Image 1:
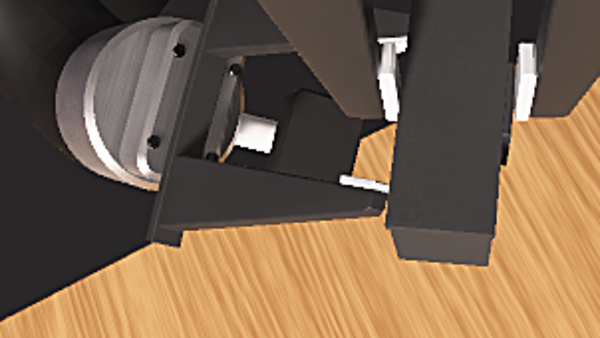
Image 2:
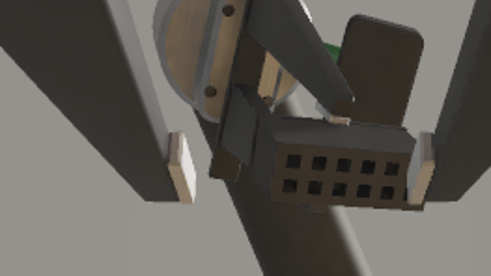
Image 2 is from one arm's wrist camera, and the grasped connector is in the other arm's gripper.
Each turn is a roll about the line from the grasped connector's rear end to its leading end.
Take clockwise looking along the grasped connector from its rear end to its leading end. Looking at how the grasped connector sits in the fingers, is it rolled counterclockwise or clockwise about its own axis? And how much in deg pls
5 deg clockwise
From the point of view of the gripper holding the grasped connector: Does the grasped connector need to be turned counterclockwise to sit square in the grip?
yes
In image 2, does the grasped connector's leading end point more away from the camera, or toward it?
toward
